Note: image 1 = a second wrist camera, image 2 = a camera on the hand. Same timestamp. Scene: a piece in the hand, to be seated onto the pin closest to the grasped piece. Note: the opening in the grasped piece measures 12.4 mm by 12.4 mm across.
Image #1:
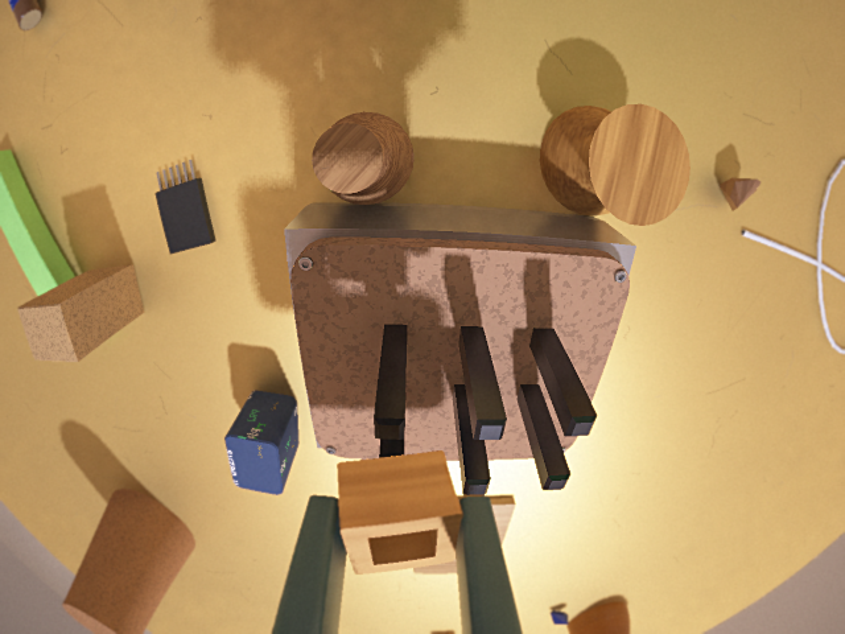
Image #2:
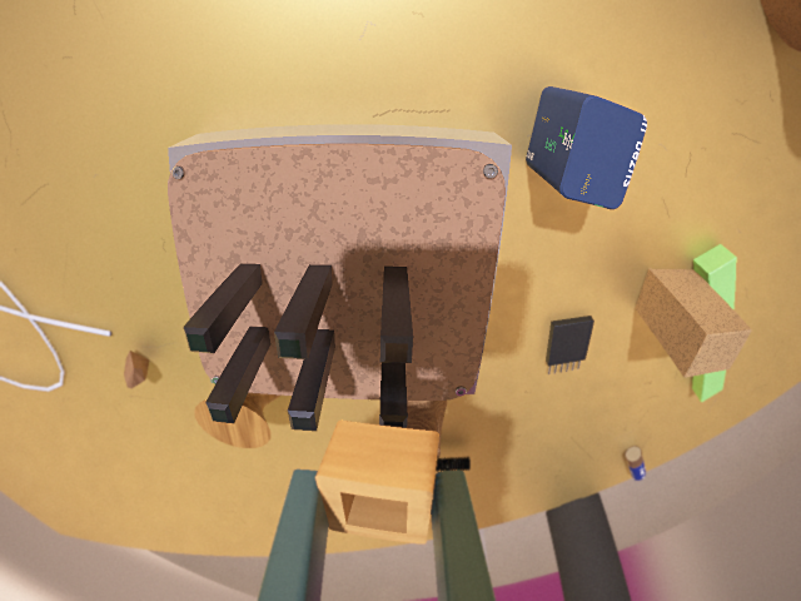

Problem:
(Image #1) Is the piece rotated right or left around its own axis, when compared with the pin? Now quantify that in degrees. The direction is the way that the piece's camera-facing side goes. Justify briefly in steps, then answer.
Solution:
Across its leading end, its midline runs from [343, 491] to [441, 479]
Matched to the pin, that would run from [343, 490] to [441, 480]
So it's rolled about 2° left
Final answer: Left, 2°

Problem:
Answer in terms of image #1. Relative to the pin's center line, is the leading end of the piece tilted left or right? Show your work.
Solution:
Leading end at [392, 486]
10 mm back along its center line: [400, 526]
If it were straight, that would be at [391, 527]
The difference has a component of 8.7 px right
At about 5.21 px/mm, that's 8.7 / 5.21 = 1.7 mm
Its tail end leans asin(1.7 / 10) = 10° that way, so its leading end points left
Final answer: Left

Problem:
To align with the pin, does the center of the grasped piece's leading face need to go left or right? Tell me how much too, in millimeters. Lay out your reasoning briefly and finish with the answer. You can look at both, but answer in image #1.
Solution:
Leading end at [392, 486], pin at [389, 432]
Gap along the axis ≈ 12.5 mm
Pushed straight on, it lands at [394, 442]
Its miss has a component of 6.3 px right
Scale that way ≈ 4.4 px/mm
Offset = 6.3 / 4.4 = 1.4 mm
Final answer: Left, 1.4 mm

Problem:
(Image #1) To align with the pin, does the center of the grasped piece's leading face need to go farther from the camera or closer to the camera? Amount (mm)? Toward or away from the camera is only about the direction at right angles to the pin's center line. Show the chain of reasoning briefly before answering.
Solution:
Image #1: leading end at [392, 486], pin at [389, 432]
Image #2: leading end at [388, 458], pin at [393, 428]
Let g be the gap along the axis, d the offset away from image #1's camera, and s the offset to the right in image #1
s ≈ 1.4 mm
In image #1 it looks 11.4 mm out along the axis: 0.74 g + 0.68 d - 0.01 s = 11.4
In image #2 it looks 6.7 mm out along the axis: 0.72 g - 0.69 d - 0.05 s = 6.7
Solving: g = 12.5 mm, d = 3.2 mm
Final answer: Closer, 3.2 mm
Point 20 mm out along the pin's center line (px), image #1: [384, 507]
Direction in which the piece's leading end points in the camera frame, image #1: [-0.18, -0.51, 0.84]
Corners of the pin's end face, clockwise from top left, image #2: [383, 421], [403, 421], [402, 434], [383, 434]
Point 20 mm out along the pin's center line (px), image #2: [393, 494]
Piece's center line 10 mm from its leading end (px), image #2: [379, 494]
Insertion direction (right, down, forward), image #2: [-0.02, -0.45, 0.89]
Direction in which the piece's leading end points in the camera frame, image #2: [0.15, -0.44, 0.89]
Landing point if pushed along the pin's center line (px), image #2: [388, 418]

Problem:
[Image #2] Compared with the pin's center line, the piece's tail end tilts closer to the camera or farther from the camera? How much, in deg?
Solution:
0°
